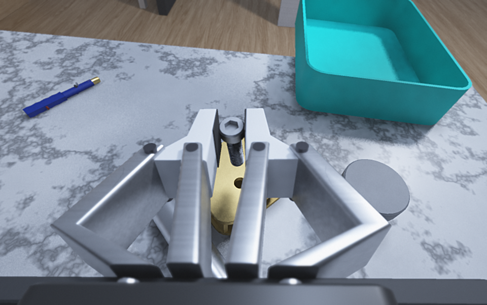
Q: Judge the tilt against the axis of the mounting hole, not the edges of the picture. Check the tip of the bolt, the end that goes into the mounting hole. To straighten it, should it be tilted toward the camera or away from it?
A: Toward the camera

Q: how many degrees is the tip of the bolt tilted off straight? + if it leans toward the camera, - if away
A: -5°

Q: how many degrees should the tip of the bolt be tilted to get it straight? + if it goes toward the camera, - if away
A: +5°

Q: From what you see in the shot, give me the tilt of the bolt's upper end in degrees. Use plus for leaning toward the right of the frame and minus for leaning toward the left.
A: -7°

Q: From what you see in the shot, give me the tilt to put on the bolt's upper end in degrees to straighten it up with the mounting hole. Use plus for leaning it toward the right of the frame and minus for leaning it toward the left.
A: 7°

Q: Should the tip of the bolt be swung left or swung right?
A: It should be swung left.

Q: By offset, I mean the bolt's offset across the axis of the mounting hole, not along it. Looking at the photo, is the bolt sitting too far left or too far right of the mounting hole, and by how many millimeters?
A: Too far left, 2.8 mm
